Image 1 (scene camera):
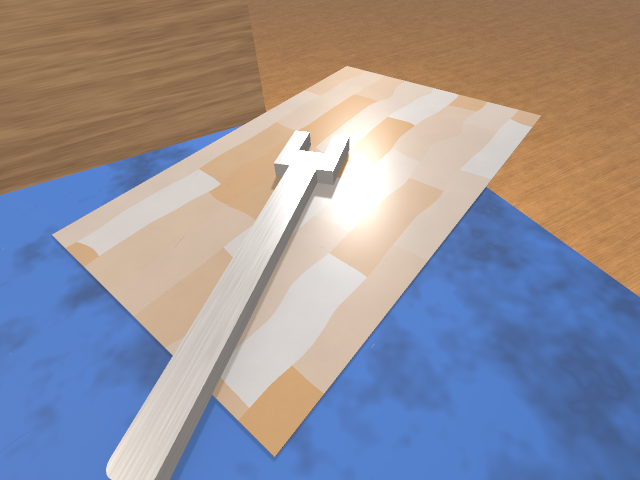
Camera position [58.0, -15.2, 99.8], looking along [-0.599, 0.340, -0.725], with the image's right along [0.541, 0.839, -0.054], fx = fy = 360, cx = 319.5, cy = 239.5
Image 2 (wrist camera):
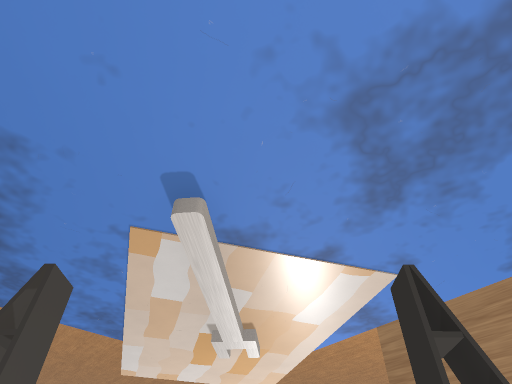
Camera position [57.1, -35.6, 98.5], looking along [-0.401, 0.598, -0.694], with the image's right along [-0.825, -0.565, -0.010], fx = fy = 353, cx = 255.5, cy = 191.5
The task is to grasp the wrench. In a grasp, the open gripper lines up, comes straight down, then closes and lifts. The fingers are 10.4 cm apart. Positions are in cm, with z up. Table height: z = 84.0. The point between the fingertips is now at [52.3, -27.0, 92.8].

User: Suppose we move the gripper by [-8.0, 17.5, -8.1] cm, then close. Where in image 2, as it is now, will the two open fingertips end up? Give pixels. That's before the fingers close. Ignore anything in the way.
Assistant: [148, 307] and [269, 308]

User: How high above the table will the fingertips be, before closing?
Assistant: 0.7 cm

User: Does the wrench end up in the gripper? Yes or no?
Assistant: Yes
